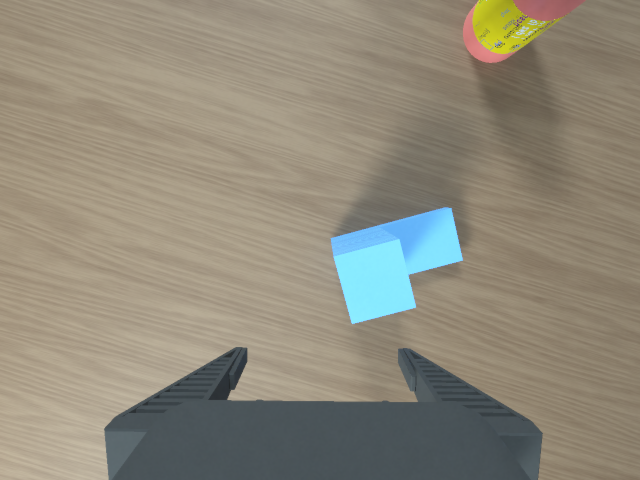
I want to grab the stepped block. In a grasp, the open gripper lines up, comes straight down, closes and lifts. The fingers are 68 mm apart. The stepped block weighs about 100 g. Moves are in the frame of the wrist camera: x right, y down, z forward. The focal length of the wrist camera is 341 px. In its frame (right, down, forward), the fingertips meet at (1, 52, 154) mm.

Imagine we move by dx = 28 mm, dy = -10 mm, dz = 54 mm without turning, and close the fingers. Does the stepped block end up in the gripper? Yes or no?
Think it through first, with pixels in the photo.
Open fingertips: (311, 307) and (423, 308)
Their height above the table: 42 mm
Way in: clear.
The fingers overlap it by 30 mm from their tips.
They meet a corner or a slope.
That's too steep for friction to hold.
Answer: No

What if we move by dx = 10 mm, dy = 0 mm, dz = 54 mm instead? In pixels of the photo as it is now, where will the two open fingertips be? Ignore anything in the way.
(281, 324) and (393, 325)

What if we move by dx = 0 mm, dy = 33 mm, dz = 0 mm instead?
(247, 426) and (397, 427)
